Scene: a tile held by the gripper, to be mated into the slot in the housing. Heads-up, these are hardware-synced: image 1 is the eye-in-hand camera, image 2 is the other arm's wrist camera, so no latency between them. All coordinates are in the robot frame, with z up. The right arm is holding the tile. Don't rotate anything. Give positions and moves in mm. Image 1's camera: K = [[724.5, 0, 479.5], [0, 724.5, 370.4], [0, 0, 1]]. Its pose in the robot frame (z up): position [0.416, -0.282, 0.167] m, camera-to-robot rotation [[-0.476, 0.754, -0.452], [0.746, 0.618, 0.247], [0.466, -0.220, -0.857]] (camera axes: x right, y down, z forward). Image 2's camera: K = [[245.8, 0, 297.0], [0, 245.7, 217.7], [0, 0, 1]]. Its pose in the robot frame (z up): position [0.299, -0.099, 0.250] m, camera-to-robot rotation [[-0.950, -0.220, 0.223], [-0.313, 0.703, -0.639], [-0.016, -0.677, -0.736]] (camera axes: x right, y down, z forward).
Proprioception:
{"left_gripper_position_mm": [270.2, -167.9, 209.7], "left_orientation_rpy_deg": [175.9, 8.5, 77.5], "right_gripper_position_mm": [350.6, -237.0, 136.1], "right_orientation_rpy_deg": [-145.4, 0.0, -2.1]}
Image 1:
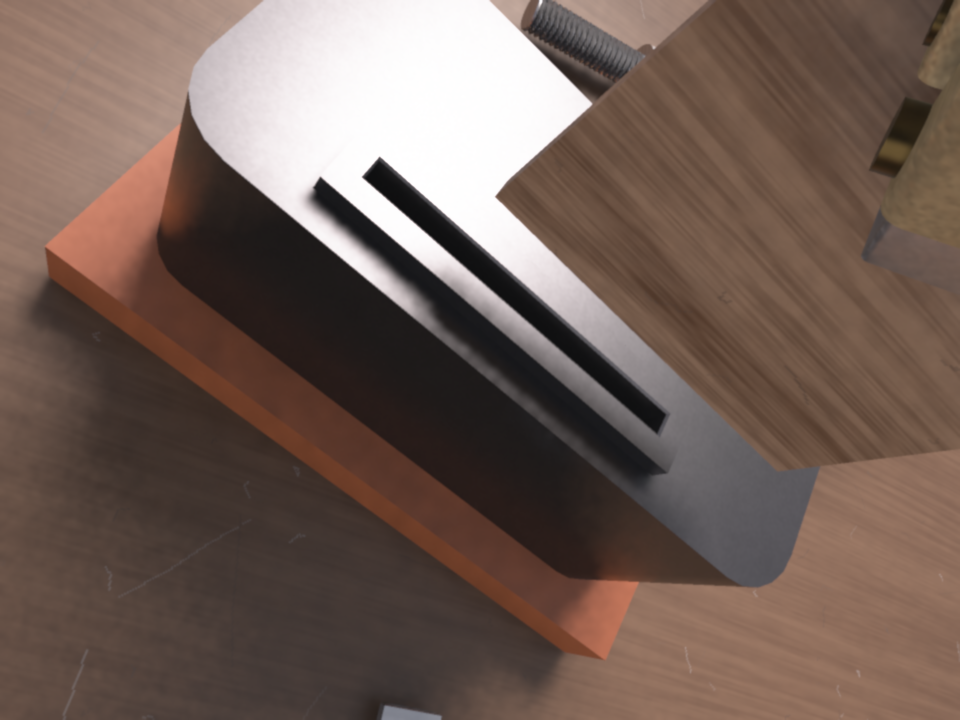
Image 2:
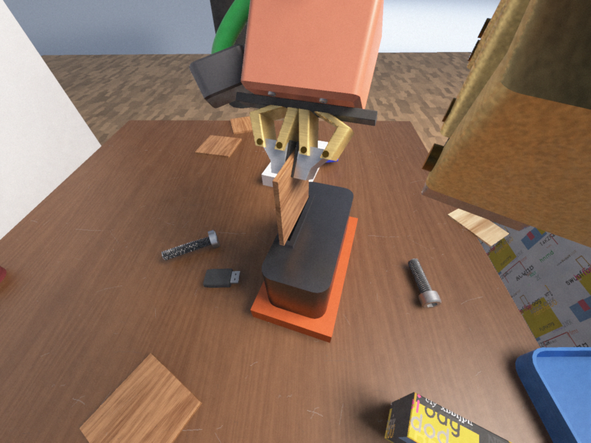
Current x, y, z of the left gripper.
[270.2, -167.9, 209.7]
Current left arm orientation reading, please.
[175.9, 8.5, 77.5]
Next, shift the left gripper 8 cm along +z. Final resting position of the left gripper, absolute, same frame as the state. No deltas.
[270.2, -167.9, 289.7]
